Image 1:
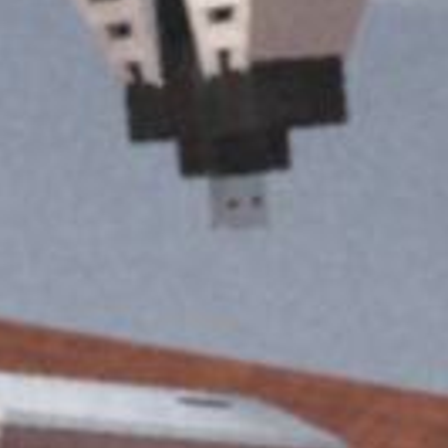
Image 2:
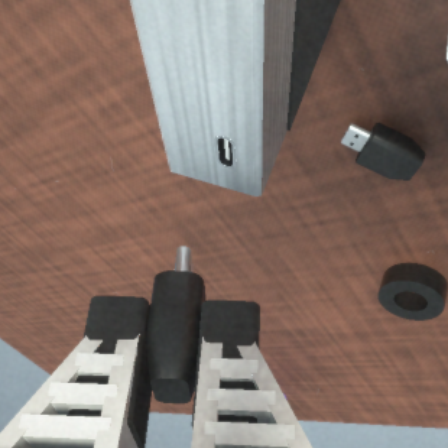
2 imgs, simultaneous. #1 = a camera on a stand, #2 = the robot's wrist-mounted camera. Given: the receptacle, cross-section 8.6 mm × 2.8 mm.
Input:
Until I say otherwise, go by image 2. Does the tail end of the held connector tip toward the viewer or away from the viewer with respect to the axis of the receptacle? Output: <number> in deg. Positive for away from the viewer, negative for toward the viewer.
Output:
-14

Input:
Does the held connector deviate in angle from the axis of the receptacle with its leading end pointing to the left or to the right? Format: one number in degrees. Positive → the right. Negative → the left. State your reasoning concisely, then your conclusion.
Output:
Leading end at (185, 258)
20 mm back along its center line: (174, 362)
If it were straight, that would be at (141, 362)
The difference has a component of 29.3 px to the right
At about 6.19 px/mm, that's 29.3 / 6.19 = 4.7 mm
Its tail end leans asin(4.7 / 20) = 14° that way, so its leading end points to the left
Answer: -14

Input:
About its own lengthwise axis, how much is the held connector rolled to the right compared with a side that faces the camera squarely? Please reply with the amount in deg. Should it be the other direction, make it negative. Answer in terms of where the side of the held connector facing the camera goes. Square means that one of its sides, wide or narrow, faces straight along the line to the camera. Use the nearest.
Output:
-8
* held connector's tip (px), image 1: (240, 229)
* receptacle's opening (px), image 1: (203, 403)
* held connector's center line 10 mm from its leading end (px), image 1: (233, 151)
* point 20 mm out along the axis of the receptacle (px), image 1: (239, 254)
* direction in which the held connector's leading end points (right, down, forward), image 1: [0.08, 1.00, -0.03]
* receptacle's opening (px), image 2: (225, 152)
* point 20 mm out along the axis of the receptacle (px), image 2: (187, 242)
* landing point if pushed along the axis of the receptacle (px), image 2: (229, 153)
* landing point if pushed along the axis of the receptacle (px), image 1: (199, 401)

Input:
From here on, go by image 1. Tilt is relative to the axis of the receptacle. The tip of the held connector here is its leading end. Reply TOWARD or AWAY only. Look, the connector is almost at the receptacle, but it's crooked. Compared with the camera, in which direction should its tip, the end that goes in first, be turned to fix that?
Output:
AWAY

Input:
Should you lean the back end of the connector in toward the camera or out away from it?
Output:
toward
